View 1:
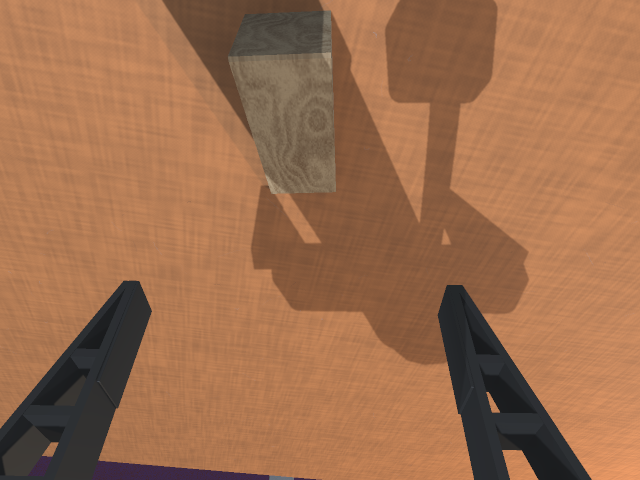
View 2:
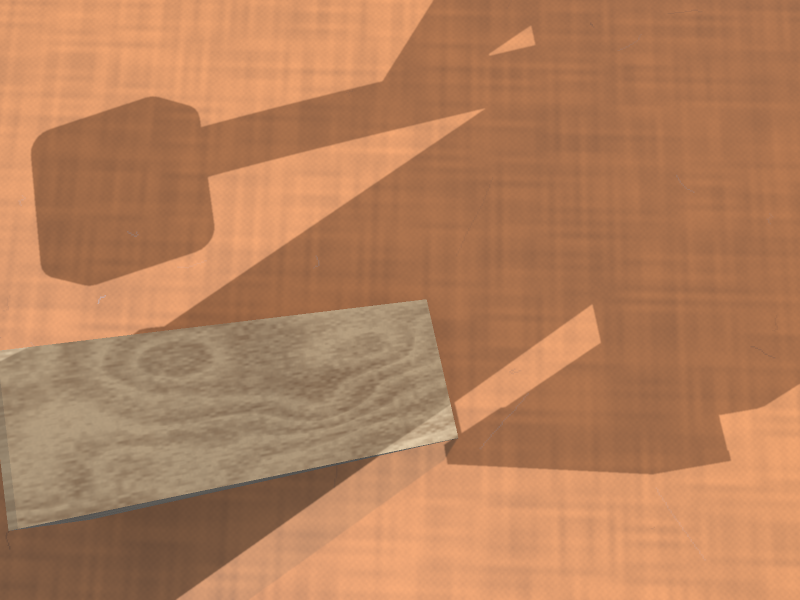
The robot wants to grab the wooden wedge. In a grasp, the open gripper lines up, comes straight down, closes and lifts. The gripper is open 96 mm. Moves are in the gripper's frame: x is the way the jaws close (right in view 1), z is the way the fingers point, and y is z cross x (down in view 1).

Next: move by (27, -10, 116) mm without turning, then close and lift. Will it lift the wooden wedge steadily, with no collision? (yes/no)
no

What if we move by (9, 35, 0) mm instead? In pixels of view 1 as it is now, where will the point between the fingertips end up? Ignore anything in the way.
(321, 356)

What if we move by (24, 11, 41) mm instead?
(358, 235)

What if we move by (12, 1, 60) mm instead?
(329, 188)

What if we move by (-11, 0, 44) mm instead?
(273, 209)
